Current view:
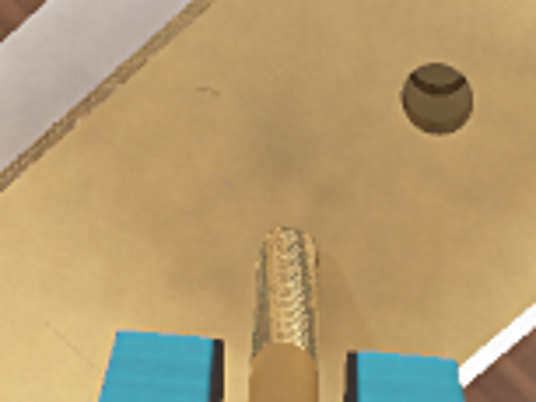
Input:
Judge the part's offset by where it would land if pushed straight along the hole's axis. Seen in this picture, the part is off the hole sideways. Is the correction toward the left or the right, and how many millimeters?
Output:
Toward the right, 12.3 mm
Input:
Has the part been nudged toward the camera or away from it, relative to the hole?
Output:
Away from it
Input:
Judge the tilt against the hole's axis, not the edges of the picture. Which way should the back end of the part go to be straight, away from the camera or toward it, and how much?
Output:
Toward the camera, 3.4 degrees.
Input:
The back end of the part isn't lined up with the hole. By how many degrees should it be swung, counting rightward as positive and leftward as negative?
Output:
-4.9°
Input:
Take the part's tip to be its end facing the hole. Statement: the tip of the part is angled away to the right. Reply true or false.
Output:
false
